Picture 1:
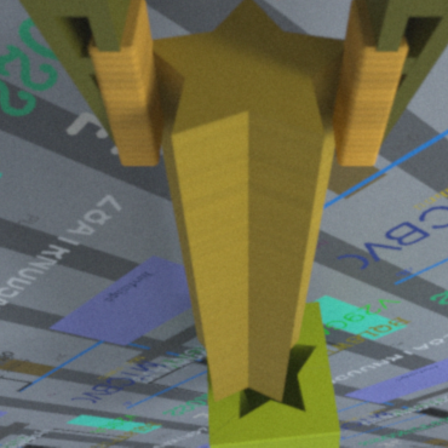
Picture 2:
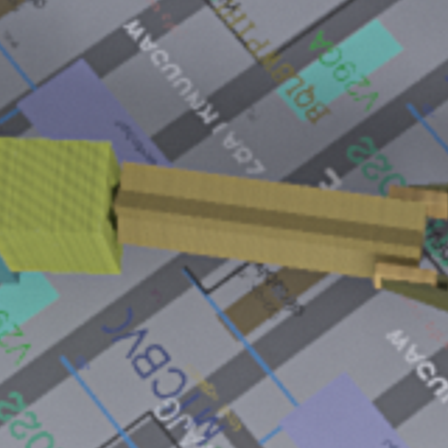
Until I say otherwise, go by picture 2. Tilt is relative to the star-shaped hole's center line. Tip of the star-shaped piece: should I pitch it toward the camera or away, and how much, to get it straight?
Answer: Toward, 3°
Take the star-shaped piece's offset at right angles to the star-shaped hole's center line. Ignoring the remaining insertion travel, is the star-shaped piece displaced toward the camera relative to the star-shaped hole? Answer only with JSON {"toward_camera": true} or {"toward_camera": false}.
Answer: {"toward_camera": false}
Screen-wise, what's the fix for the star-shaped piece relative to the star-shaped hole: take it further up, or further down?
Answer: Take it further down on the screen.
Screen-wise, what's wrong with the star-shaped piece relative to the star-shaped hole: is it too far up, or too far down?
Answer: It's too far up on the screen.
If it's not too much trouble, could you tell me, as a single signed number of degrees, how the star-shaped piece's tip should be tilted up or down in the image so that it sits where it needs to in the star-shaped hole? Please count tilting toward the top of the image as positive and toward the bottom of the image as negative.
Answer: -6°
